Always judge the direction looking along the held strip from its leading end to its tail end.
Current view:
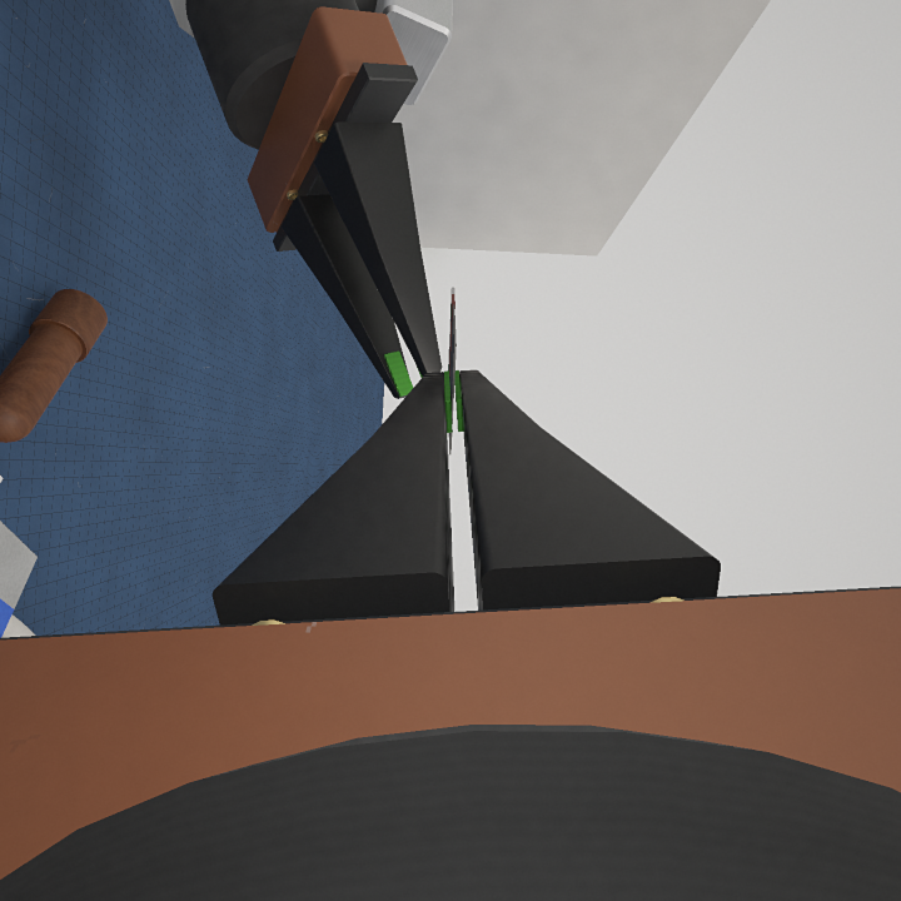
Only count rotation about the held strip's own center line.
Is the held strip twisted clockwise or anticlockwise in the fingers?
anticlockwise
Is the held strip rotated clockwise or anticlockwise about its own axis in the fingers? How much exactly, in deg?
anticlockwise, 5.4°
